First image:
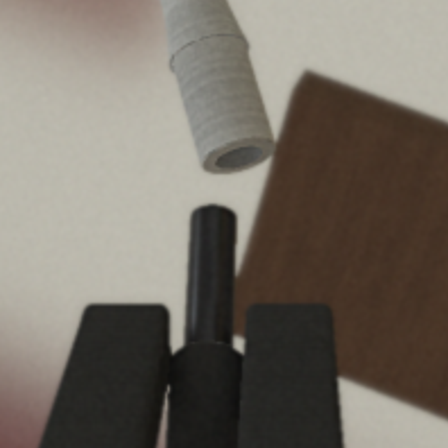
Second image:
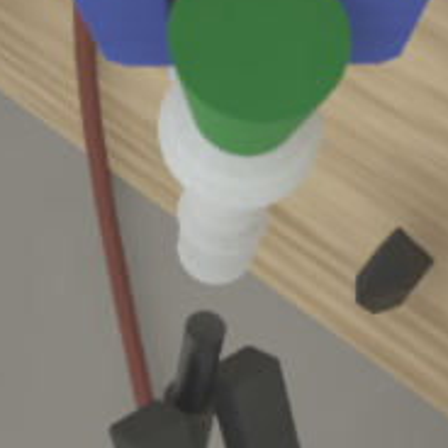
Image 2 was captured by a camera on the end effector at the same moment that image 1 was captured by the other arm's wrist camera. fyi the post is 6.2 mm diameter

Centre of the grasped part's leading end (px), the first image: (239, 157)
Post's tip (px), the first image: (213, 218)
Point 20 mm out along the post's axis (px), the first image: (218, 100)
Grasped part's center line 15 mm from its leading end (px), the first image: (211, 63)
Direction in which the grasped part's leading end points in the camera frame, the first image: [0.27, 0.89, -0.36]
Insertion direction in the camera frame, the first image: [0.00, 0.80, -0.60]
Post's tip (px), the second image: (205, 327)
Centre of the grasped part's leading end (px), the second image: (216, 248)
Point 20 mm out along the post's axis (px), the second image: (223, 245)
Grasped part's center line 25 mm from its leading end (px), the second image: (228, 189)
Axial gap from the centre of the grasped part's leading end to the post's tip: 13.0 mm
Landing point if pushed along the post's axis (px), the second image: (205, 300)
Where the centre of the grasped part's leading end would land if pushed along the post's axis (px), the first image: (237, 235)

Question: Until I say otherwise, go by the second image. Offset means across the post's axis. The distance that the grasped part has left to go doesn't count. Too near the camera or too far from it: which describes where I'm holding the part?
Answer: Too far from it.

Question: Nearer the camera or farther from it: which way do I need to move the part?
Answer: Nearer the camera.

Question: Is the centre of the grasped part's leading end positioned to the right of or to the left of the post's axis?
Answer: Left

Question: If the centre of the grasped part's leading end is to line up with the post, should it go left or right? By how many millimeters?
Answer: 0.9 mm right

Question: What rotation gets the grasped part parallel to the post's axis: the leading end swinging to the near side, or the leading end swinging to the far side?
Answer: Near side

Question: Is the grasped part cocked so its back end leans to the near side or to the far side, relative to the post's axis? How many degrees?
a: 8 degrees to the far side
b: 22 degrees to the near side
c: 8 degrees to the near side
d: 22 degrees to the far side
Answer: b
